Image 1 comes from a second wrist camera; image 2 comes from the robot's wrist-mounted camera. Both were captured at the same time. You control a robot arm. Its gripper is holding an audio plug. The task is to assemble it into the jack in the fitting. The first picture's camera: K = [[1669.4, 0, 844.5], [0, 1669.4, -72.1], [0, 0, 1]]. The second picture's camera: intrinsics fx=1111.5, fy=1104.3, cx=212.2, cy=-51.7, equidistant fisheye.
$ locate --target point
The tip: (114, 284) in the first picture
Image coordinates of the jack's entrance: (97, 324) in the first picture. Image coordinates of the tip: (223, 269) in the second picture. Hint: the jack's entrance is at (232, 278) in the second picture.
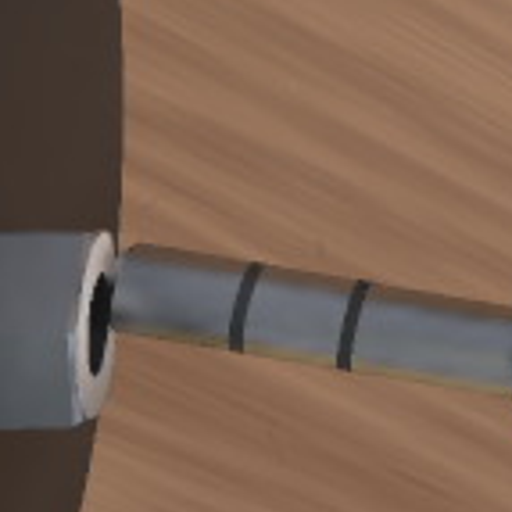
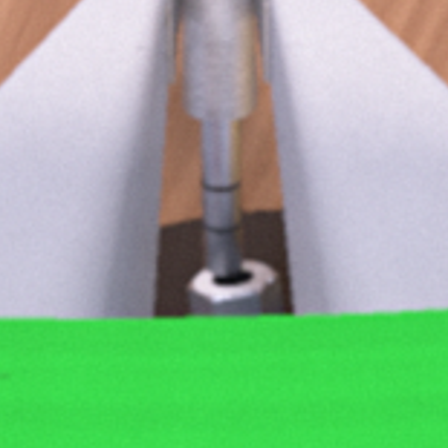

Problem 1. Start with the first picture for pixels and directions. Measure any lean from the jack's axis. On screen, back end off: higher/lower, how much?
Lower, 11°
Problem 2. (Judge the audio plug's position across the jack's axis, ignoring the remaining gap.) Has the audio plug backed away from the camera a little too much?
Yes
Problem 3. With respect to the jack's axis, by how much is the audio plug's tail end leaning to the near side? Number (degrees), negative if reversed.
5
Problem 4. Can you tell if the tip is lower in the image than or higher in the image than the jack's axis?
Higher
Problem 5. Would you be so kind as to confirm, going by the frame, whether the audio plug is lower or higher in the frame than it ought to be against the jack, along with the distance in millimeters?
Higher, 2.7 mm
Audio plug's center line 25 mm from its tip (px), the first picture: (467, 344)
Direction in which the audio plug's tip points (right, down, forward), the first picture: [-0.98, -0.19, -0.09]
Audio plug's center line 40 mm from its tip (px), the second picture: (218, 44)
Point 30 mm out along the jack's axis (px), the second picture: (206, 102)
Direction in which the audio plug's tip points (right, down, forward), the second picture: [0.02, 0.95, 0.30]
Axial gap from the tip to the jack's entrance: 0.6 mm
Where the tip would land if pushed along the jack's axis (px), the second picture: (223, 272)
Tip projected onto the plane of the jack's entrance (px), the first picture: (105, 284)
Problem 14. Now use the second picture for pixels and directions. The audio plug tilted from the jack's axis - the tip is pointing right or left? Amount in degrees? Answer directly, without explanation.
Left, 6 degrees
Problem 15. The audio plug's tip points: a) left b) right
a
